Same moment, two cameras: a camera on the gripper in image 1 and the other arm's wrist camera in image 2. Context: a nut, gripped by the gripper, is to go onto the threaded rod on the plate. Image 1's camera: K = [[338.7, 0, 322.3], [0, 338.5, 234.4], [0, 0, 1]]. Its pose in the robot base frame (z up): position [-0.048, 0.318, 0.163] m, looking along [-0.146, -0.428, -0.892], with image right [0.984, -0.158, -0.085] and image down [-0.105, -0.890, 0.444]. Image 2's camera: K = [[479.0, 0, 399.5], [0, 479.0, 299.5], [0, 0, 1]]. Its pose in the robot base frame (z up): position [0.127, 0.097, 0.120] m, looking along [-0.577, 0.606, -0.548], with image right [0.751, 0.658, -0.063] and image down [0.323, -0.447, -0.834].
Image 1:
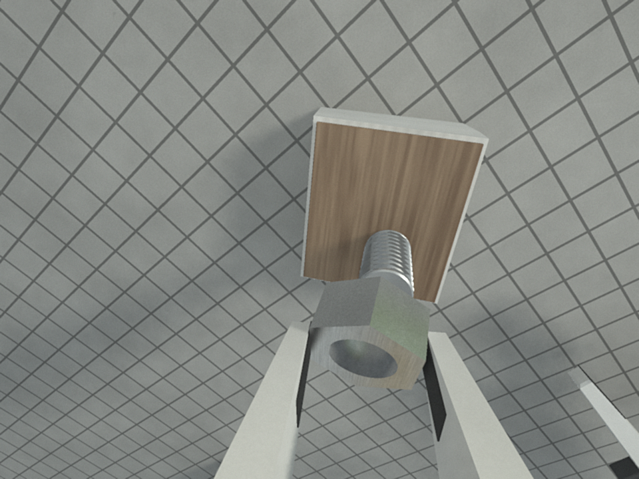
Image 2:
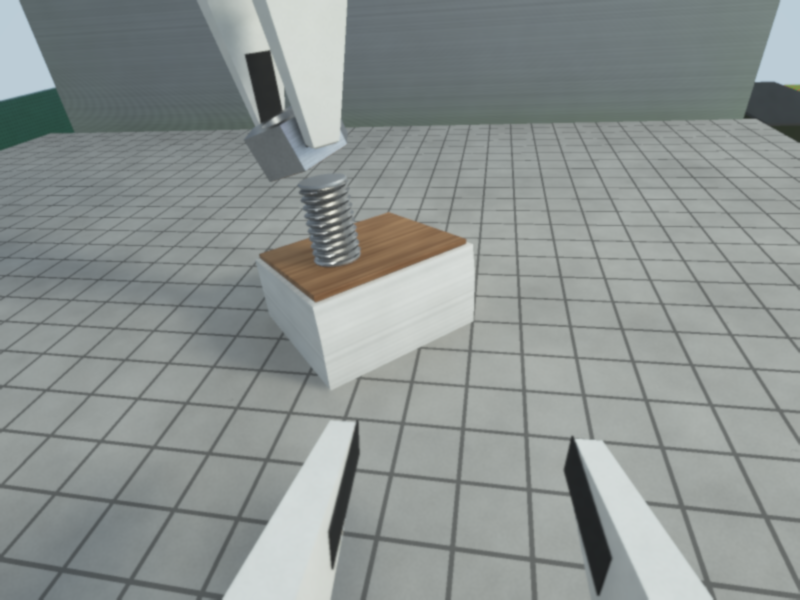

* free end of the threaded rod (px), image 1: x=384, y=294
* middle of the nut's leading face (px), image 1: x=373, y=312
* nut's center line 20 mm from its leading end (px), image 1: x=362, y=358
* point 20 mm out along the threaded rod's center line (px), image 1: x=382, y=326
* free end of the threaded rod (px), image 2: x=322, y=179
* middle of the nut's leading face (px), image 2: x=310, y=156
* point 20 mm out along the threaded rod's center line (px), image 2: x=312, y=134
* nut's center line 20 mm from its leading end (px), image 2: x=286, y=115
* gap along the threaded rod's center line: 10.3 mm
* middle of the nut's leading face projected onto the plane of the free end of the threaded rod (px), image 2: x=314, y=179
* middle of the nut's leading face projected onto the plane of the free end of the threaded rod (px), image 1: x=374, y=296
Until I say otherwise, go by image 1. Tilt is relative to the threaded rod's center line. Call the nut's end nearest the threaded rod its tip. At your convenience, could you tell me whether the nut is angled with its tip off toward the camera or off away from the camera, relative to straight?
Toward
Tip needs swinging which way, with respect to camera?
Away from the camera.
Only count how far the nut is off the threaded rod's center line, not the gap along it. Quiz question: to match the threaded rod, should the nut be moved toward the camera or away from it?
Toward it
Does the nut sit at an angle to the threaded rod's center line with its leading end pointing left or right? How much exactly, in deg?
right, 6.0 deg
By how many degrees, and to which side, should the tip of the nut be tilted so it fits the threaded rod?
6.0° to the left
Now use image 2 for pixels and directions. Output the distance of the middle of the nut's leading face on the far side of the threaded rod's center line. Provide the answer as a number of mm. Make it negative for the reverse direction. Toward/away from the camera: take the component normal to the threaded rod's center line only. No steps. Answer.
2.7
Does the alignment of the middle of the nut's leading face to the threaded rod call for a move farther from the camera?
no
